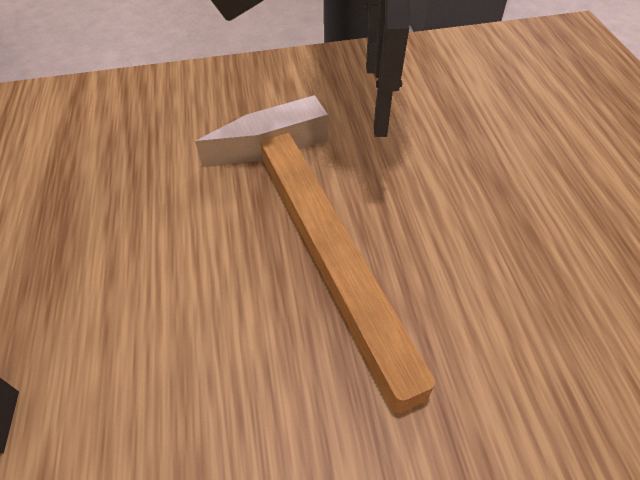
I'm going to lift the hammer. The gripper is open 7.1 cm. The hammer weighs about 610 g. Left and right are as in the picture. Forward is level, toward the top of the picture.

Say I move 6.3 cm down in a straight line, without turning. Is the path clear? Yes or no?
No
